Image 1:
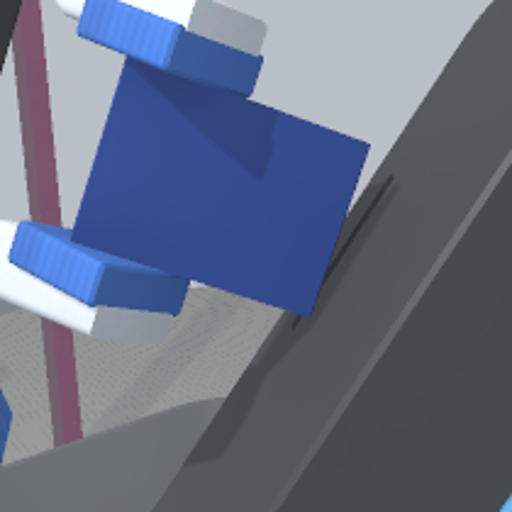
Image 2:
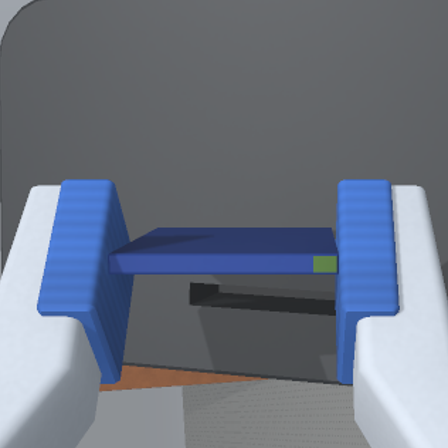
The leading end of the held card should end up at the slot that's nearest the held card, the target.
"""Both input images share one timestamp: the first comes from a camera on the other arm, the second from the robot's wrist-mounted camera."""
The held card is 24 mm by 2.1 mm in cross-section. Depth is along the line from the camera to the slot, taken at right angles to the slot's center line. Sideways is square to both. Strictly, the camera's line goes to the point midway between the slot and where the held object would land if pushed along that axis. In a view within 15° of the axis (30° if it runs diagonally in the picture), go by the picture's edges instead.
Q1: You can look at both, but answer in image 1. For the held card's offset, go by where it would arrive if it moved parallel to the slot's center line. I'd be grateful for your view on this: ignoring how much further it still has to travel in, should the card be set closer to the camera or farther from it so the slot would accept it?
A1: farther
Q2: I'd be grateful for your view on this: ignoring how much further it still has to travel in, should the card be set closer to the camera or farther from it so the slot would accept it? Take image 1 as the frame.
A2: farther
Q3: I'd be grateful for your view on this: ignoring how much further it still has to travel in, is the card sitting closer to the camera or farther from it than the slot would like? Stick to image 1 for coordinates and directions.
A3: closer
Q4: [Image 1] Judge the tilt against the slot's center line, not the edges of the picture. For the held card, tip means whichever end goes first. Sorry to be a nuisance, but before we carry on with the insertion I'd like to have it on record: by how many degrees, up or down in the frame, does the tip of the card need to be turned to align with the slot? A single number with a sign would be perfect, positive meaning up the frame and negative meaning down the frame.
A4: -14°
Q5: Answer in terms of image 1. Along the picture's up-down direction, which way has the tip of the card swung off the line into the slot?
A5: Upward
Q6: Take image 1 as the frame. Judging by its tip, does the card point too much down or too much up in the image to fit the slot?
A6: up
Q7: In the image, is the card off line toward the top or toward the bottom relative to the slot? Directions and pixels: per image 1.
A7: Toward the top
